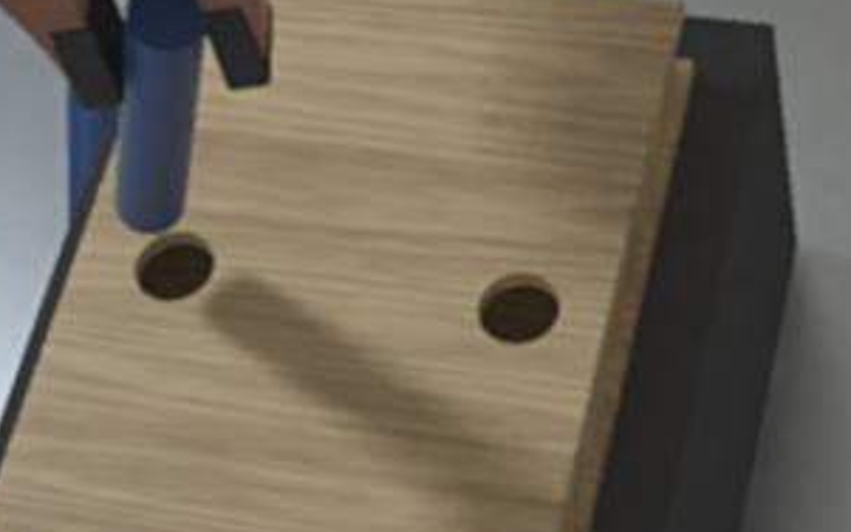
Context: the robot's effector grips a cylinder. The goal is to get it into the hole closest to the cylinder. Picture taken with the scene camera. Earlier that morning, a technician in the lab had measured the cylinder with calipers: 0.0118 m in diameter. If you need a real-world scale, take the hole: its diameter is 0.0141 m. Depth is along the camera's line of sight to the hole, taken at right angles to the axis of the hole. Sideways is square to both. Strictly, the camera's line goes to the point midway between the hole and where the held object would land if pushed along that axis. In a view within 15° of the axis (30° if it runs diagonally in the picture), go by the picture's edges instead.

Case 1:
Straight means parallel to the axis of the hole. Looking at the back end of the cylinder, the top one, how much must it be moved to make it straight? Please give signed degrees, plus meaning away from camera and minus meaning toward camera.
+20°
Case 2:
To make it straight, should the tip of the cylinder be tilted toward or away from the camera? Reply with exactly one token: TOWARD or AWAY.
TOWARD
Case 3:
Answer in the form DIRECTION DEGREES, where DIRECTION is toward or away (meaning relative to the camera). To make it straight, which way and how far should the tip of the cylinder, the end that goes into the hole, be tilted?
toward 20
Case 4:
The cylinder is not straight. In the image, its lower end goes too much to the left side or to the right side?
left
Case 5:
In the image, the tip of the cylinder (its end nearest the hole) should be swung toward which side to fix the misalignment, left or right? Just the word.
right
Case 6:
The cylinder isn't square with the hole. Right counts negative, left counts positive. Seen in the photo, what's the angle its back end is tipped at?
-8°
